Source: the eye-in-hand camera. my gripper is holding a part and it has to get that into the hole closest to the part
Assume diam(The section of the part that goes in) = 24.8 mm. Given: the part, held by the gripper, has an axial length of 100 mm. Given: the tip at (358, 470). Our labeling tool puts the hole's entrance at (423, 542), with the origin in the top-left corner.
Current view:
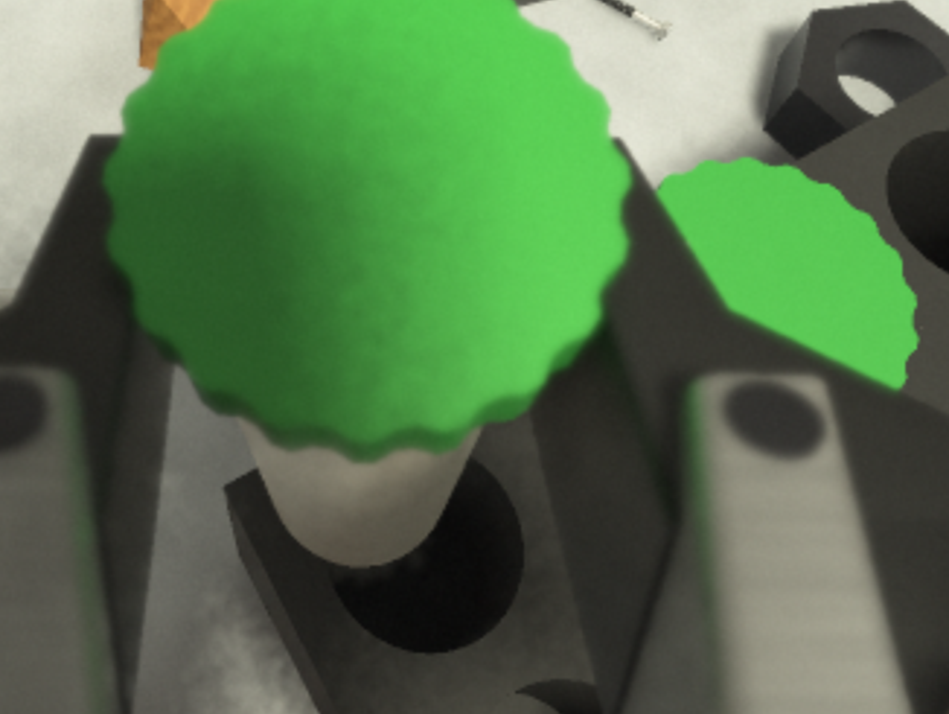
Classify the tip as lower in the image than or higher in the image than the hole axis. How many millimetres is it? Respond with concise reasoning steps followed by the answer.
Tip at (358, 470), hole at (423, 542)
Gap along the axis ≈ 9.0 mm
Pushed straight in, it lands at (354, 483)
Its miss has a component of 58.7 px toward the top of the picture
Scale that way ≈ 7.34 px/mm
Offset = 58.7 / 7.34 = 8.0 mm
So: Higher, 8.0 mm

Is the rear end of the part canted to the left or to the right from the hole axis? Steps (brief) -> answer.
Tip at (358, 470)
50 mm back along its center line: (359, 381)
If it were straight, that would be at (387, 364)
The difference has a component of 29.1 px to the left
At about 10.11 px/mm, that's 29.1 / 10.11 = 2.9 mm
Its rear end leans asin(2.9 / 50) = 3° that way, so its tip points to the right
So: Left

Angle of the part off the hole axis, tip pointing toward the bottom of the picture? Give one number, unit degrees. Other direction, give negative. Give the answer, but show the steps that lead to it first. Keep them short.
Tip at (358, 470)
50 mm back along its center line: (359, 381)
If it were straight, that would be at (387, 364)
The difference has a component of 16.1 px toward the bottom of the picture
At about 10.0 px/mm, that's 16.1 / 10.0 = 1.6 mm
Its rear end leans asin(1.6 / 50) = 2° that way, so its tip points toward the top of the picture
So: -2

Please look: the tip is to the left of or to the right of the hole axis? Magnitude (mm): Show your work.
Tip at (358, 470), hole at (423, 542)
Gap along the axis ≈ 9.0 mm
Pushed straight in, it lands at (354, 483)
Its miss has a component of 66.2 px to the left
Scale that way ≈ 6.98 px/mm
Offset = 66.2 / 6.98 = 9.5 mm
So: Left, 9.5 mm

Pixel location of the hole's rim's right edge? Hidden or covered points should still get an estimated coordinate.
(523, 542)

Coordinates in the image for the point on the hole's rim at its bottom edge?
(430, 653)

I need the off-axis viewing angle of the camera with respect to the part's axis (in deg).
10 degrees

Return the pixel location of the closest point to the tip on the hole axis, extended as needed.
(430, 532)

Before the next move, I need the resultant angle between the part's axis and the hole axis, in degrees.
4 degrees
